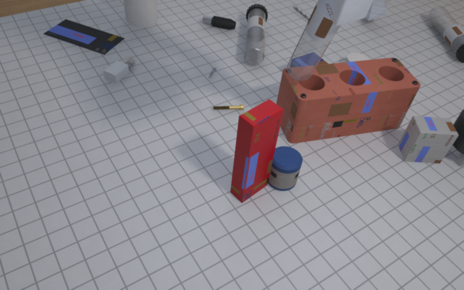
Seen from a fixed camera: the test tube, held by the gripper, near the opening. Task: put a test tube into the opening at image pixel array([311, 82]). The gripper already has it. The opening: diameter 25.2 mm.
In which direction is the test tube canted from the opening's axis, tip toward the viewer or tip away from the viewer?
Away

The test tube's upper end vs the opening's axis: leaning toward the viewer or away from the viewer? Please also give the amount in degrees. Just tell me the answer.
Toward, 14 deg

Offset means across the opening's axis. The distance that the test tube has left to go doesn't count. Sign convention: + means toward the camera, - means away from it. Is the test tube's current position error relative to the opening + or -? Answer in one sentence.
The error is +.

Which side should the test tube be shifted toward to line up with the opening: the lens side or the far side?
the far side

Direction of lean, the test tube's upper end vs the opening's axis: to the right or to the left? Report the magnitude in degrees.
Right, 10 deg

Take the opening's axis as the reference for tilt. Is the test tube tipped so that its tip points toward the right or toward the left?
Its tip points toward the left.
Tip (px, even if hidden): (298, 70)
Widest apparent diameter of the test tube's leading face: 23 px
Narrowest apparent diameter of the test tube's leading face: 18 px
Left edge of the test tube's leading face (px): (287, 67)
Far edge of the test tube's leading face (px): (301, 62)
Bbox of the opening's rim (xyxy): [298, 74, 325, 90]
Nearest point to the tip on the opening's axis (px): (315, 68)
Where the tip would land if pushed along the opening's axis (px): (295, 85)
